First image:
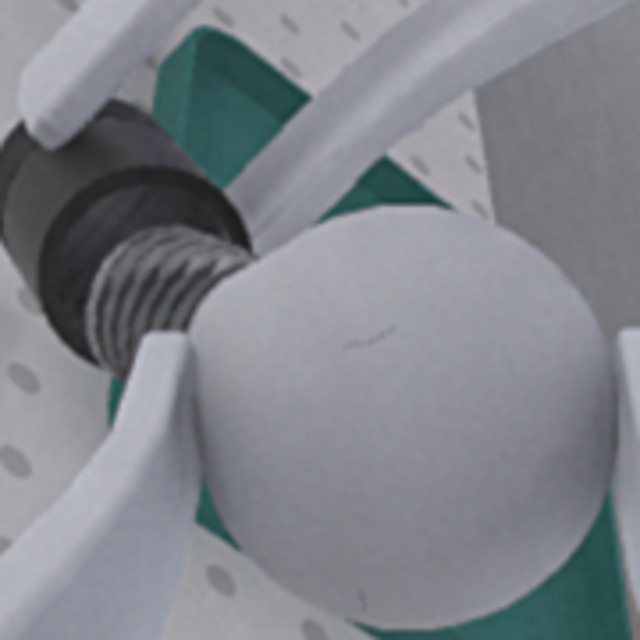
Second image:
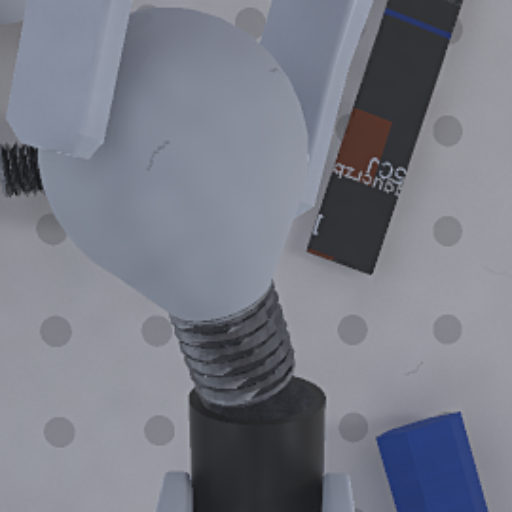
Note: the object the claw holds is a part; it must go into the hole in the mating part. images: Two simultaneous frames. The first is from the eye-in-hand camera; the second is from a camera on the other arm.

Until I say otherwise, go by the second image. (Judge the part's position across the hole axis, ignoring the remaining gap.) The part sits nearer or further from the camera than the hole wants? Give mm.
Further, 1.5 mm.
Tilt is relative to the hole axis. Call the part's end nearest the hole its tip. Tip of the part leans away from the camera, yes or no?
Yes
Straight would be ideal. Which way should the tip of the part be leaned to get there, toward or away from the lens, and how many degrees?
Toward the lens, 15°
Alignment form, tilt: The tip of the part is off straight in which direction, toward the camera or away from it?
The tip is off straight by 15° away from the camera.
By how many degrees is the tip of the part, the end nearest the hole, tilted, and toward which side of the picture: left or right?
14° to the right
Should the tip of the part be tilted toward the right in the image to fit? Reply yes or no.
no
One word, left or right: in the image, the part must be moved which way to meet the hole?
right
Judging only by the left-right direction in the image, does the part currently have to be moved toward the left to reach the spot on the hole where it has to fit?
No
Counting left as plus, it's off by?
1.4 mm
